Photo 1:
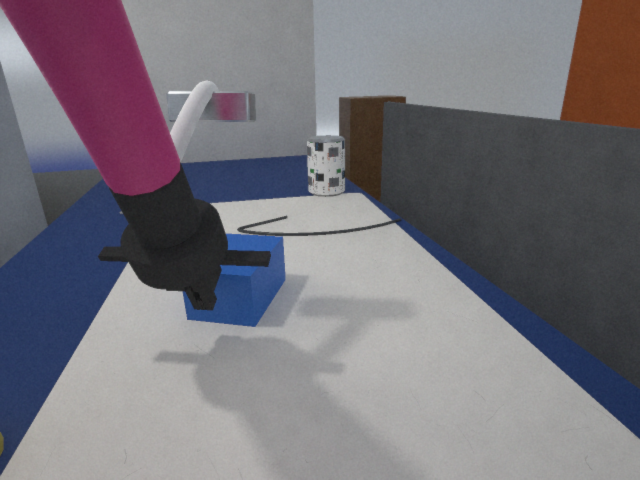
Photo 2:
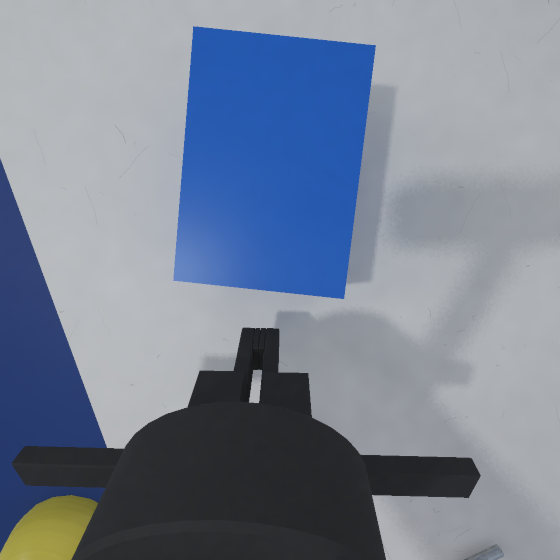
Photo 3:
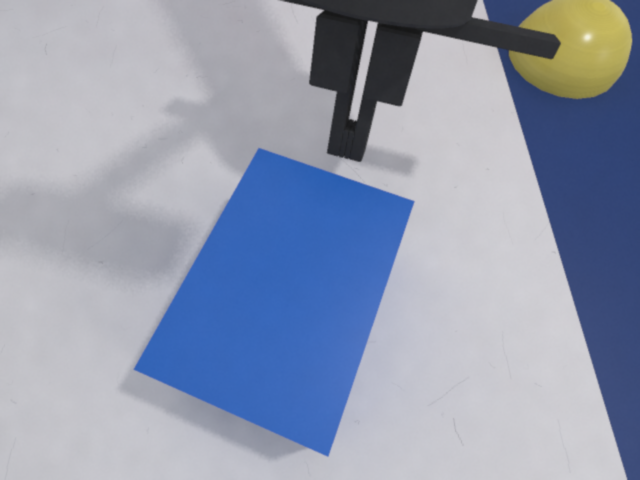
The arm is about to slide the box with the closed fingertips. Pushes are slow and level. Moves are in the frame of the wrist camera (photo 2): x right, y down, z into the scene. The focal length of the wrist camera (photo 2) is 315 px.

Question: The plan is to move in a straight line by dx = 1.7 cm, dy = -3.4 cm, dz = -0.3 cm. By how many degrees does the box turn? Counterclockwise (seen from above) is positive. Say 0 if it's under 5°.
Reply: 9

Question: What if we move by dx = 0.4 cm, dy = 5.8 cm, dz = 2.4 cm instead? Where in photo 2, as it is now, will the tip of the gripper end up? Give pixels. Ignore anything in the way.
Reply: (270, 437)

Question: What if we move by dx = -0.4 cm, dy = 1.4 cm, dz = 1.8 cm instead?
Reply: (255, 358)

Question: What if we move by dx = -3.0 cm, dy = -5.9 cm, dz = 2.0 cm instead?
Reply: (207, 221)

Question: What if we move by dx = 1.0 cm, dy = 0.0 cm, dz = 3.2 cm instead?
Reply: (282, 328)

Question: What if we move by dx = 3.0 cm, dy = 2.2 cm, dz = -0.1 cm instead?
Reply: (324, 385)

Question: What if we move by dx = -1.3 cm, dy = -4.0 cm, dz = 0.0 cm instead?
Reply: (233, 253)

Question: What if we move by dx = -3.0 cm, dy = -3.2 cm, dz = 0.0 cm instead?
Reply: (196, 269)
